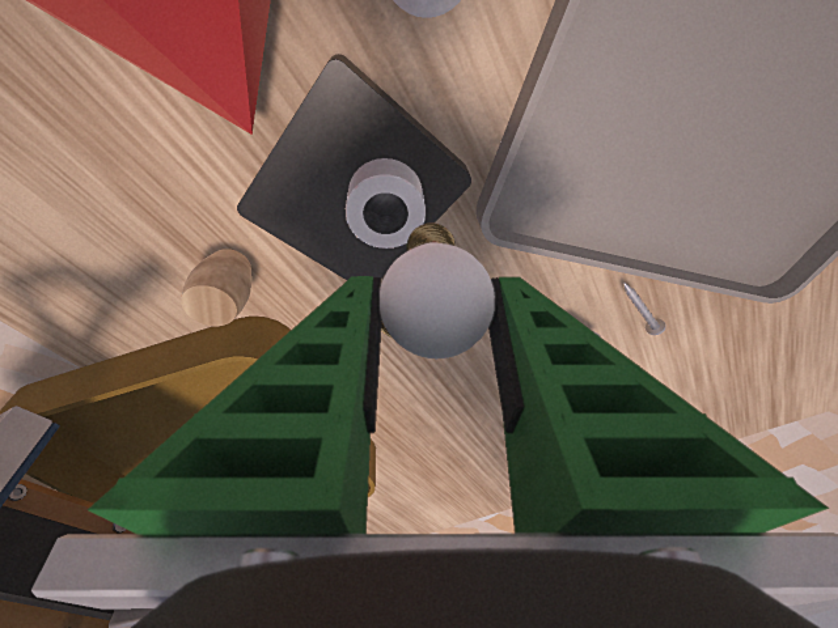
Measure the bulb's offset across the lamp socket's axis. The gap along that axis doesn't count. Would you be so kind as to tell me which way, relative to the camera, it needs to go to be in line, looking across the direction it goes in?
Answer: Away from the camera

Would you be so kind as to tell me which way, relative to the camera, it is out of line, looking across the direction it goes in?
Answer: Toward the camera

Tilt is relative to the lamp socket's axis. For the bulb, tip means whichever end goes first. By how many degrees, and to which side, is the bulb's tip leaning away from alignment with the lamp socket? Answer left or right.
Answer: 2 degrees, right

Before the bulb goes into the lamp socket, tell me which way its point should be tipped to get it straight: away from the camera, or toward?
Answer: Toward

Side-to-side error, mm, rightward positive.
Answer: 11.2 mm
